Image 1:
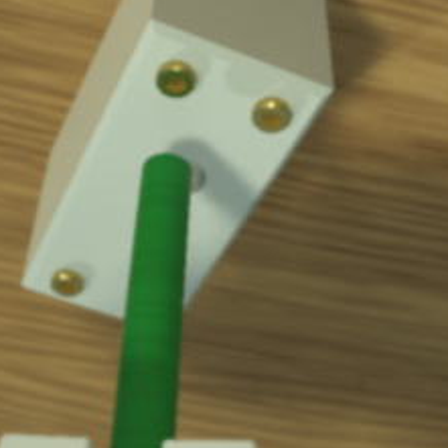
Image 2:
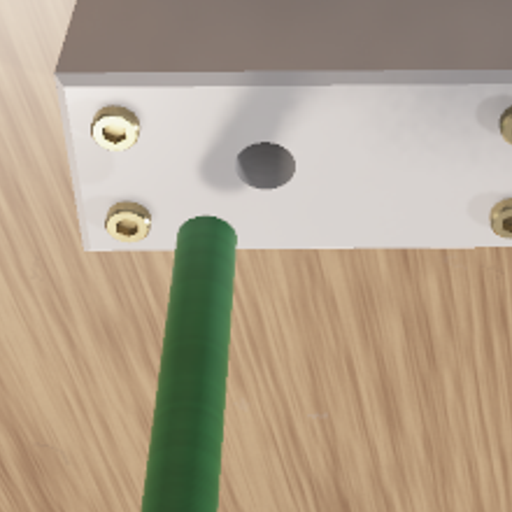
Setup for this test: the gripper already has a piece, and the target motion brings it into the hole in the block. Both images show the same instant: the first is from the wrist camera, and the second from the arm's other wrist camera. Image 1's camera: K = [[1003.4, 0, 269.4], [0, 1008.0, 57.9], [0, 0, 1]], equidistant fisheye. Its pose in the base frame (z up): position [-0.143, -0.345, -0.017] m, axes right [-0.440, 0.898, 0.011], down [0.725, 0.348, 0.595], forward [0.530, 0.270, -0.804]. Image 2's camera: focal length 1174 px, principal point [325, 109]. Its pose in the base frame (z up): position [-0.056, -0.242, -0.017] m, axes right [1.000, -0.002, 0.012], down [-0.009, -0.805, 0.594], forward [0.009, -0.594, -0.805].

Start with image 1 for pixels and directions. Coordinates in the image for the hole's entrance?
[182, 177]
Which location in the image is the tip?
[166, 171]
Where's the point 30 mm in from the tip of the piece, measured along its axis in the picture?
[147, 385]
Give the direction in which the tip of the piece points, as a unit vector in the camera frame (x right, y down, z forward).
[-0.01, -0.59, 0.80]
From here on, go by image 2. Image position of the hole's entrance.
[265, 166]
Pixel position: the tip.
[207, 238]
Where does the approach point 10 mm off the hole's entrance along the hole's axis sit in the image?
[262, 233]
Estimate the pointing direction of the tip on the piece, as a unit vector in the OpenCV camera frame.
[-0.01, -0.59, 0.80]
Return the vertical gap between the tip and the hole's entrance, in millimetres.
6.3 mm
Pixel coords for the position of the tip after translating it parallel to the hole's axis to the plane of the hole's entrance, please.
[211, 196]
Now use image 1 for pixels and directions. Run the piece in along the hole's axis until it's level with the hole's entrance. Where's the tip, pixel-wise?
[170, 136]
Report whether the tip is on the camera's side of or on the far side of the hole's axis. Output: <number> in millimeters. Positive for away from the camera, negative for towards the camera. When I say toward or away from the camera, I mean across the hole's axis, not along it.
-6.6
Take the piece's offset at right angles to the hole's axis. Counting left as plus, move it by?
-1.9 mm
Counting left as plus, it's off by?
1.9 mm
